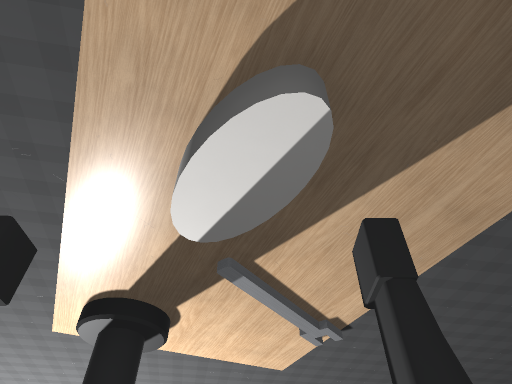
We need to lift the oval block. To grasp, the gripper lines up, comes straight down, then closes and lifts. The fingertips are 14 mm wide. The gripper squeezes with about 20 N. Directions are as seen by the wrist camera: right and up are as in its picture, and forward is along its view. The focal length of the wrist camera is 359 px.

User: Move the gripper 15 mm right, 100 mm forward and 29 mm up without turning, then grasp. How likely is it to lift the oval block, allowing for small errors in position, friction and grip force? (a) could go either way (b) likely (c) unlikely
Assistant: b

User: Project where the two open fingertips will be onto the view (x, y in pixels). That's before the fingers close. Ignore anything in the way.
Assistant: (164, 162) and (333, 163)
